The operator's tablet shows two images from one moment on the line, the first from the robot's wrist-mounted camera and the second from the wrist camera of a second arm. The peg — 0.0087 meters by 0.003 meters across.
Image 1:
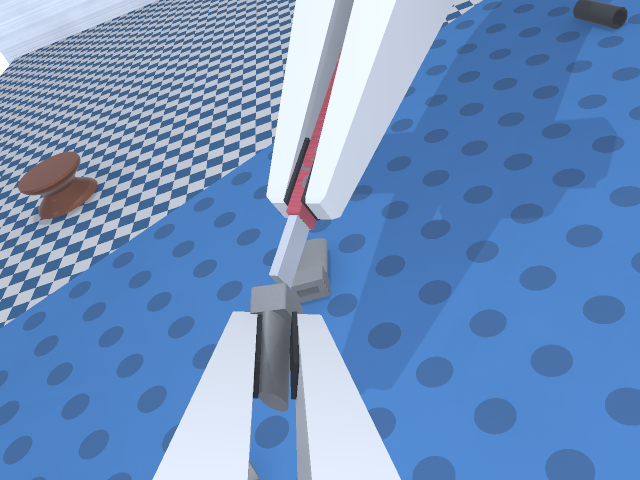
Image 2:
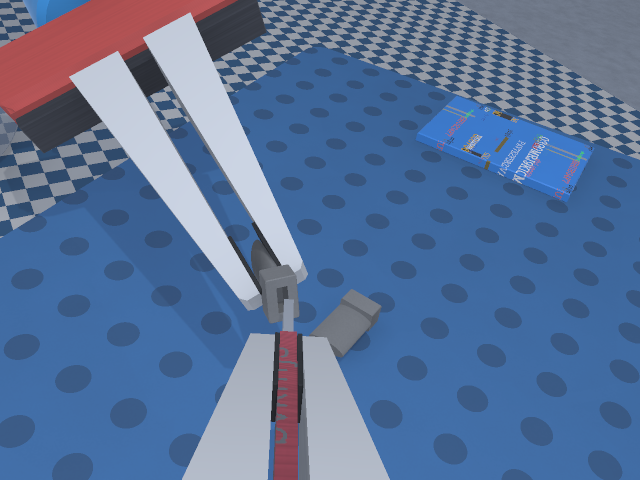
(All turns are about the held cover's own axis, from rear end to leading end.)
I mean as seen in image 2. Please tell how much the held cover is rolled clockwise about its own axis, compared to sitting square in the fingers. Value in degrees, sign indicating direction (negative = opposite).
21

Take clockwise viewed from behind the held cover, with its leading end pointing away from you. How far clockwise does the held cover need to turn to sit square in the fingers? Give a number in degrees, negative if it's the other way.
21
